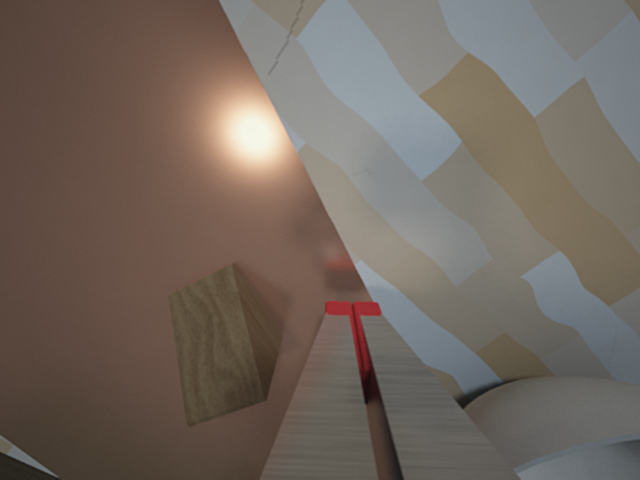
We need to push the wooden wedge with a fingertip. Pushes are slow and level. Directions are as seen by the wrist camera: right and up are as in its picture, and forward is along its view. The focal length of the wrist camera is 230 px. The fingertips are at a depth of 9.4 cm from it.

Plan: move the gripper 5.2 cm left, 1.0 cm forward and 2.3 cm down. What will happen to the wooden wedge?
It slides, and turns clockwise by about 40° (seen from above).

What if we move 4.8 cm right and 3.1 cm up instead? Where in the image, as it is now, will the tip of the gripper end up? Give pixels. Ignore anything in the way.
(468, 238)
